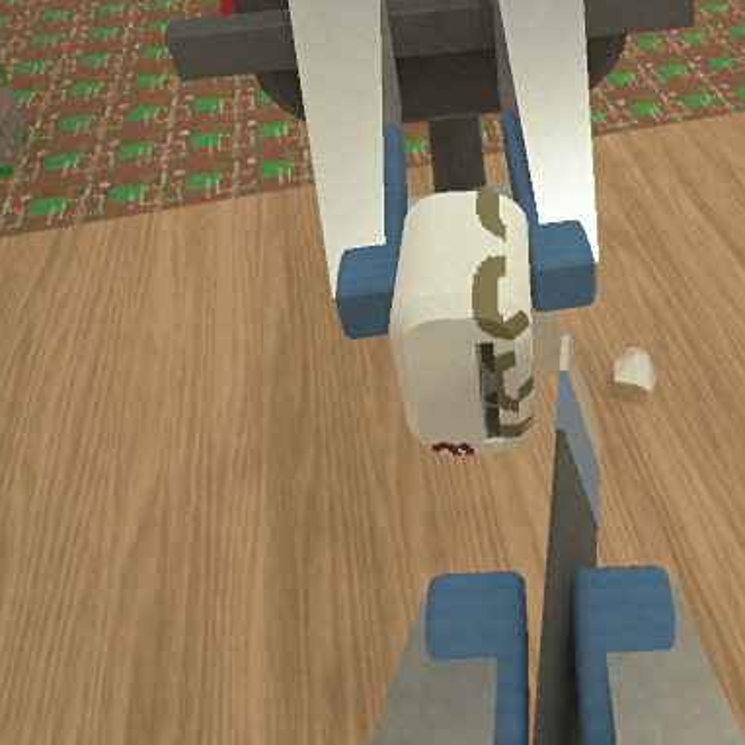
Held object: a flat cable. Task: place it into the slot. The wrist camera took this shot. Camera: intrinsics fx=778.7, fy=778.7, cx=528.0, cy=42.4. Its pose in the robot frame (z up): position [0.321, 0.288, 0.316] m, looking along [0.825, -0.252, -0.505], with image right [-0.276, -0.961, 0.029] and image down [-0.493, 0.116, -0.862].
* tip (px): (582, 387)
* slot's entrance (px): (488, 395)
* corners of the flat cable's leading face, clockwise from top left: (562, 336), (569, 335), (601, 434), (594, 434)
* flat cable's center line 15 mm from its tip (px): (575, 537)
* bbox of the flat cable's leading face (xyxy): [562, 335, 601, 434]
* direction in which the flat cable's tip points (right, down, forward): [0.10, -0.50, 0.86]
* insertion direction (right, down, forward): [-0.02, -0.54, 0.84]
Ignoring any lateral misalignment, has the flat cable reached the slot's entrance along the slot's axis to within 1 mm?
yes
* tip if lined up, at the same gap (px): (488, 401)
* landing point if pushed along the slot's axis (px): (581, 381)
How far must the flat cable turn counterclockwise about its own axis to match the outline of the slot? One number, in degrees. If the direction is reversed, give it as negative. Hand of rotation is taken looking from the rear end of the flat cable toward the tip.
-12
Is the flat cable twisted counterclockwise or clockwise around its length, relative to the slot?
counterclockwise
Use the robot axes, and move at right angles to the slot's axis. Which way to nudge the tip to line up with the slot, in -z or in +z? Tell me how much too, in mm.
-z, 2.4 mm
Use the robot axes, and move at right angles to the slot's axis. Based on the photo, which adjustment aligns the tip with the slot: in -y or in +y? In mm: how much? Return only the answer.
+y, 9.5 mm
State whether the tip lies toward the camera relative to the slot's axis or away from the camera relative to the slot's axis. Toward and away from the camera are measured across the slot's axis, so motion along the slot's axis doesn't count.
toward
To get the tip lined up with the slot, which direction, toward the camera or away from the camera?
away
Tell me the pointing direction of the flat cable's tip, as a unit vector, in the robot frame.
[0.93, -0.37, 0.00]
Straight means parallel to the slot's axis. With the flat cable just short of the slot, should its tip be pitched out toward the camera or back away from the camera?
Out toward the camera
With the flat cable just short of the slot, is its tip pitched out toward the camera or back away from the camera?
Back away from the camera
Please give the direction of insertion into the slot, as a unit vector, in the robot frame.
[0.97, -0.25, 0.04]
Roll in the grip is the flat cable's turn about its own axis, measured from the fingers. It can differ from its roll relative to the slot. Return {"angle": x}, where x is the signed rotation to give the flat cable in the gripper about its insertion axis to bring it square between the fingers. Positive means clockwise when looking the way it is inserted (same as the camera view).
{"angle": 12}
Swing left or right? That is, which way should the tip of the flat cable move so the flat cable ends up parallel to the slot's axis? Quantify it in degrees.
left, 7°
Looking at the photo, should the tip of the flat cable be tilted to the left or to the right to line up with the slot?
To the left.
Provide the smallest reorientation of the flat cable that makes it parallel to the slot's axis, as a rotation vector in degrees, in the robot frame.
[-1, -2, 7]
